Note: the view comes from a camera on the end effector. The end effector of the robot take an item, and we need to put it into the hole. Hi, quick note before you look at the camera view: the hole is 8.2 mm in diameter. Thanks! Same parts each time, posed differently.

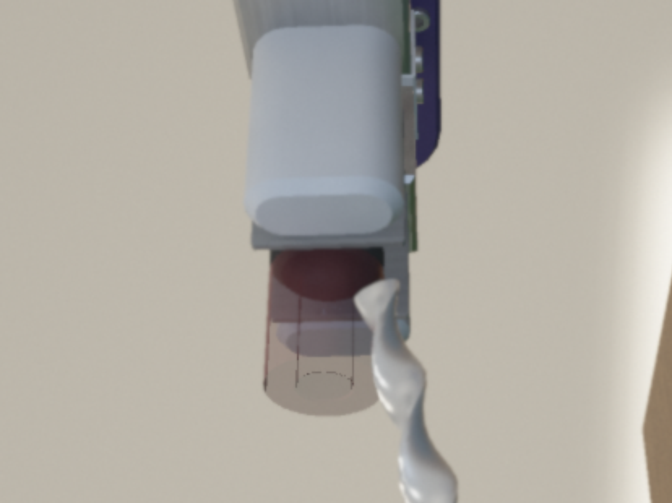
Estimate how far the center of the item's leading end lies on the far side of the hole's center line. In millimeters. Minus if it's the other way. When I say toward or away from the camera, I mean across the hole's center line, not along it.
-28
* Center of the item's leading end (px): x=376, y=291
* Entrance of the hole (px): x=324, y=387

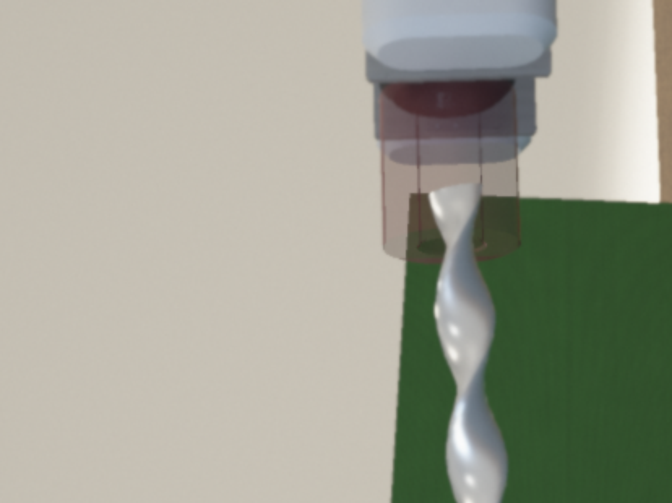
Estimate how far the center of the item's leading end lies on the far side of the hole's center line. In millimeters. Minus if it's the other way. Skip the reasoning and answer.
-25
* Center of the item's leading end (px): x=455, y=190
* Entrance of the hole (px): x=451, y=246
